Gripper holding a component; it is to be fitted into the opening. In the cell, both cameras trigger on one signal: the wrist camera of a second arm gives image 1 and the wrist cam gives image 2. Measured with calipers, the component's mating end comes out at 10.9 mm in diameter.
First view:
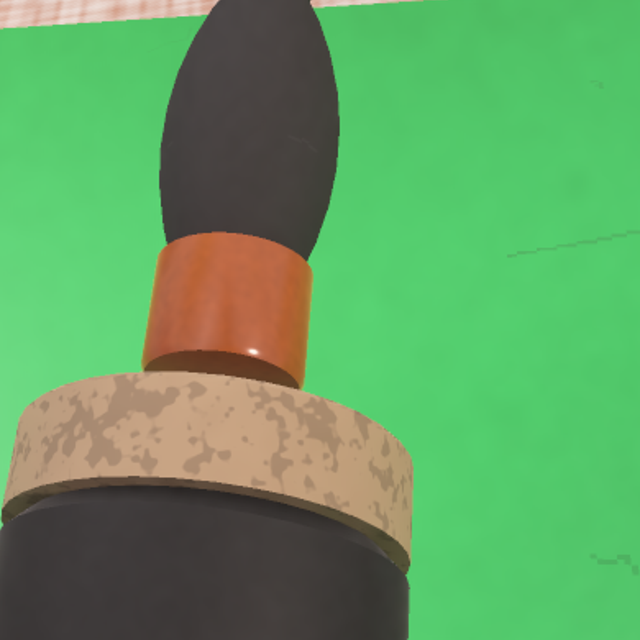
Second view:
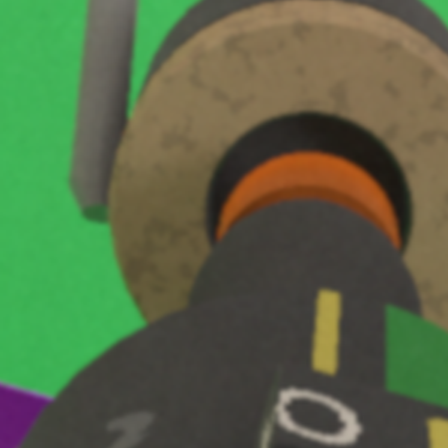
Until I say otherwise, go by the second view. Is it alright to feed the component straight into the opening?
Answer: Yes. It's lined up and straight, so push it straight in.
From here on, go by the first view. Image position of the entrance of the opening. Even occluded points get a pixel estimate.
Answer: (214, 449)
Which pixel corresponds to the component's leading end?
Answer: (221, 383)
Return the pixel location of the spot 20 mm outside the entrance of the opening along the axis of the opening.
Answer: (244, 182)
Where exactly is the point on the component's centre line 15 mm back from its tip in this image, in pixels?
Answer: (244, 188)
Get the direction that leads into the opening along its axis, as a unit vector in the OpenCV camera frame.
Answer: [-0.12, 0.85, -0.51]
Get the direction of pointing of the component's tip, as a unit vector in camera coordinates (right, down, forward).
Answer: [-0.13, 0.85, -0.51]
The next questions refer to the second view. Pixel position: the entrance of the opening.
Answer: (308, 213)
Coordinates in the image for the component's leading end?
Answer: (308, 238)
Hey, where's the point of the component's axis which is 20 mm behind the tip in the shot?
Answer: (303, 339)
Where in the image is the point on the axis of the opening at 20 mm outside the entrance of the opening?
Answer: (307, 307)
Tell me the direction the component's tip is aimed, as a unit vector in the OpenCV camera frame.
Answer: [0.01, -0.12, 0.99]
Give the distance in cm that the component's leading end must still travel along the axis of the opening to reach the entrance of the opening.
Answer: 0.47 cm
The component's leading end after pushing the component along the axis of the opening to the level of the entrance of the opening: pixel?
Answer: (308, 219)
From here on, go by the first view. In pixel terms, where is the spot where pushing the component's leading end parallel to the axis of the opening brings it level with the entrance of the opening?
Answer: (213, 450)
